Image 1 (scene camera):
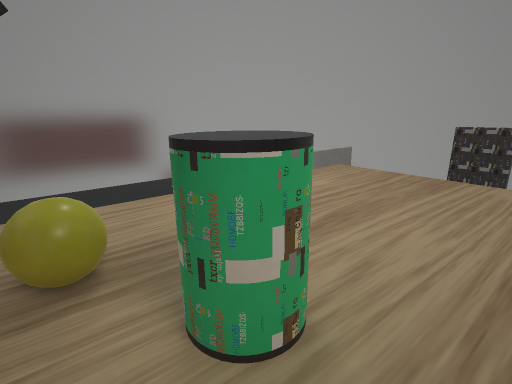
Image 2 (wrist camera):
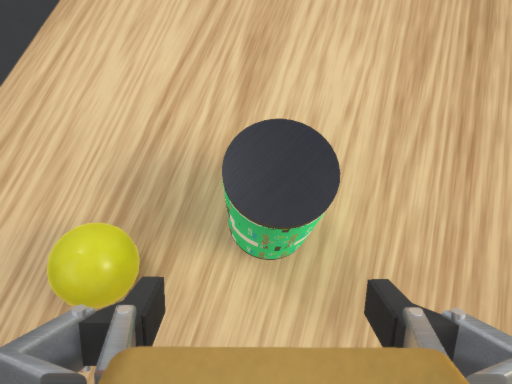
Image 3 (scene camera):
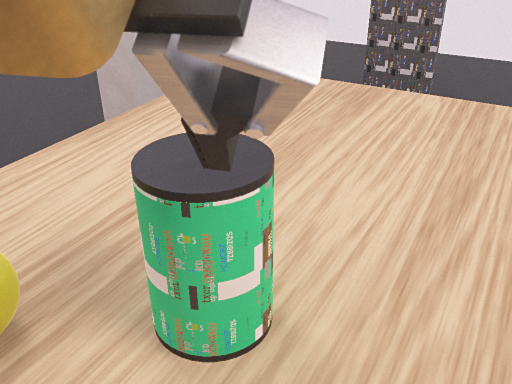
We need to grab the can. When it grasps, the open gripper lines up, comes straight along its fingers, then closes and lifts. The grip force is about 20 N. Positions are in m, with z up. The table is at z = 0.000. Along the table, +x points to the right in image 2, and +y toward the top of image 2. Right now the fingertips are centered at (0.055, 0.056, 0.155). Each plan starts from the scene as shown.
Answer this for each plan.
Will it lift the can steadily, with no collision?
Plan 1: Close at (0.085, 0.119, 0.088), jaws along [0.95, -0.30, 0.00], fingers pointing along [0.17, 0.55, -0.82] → No
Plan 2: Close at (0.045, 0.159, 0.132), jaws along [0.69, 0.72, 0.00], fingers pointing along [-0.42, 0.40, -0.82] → No
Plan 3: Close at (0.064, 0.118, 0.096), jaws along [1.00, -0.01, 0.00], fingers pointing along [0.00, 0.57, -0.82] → Yes
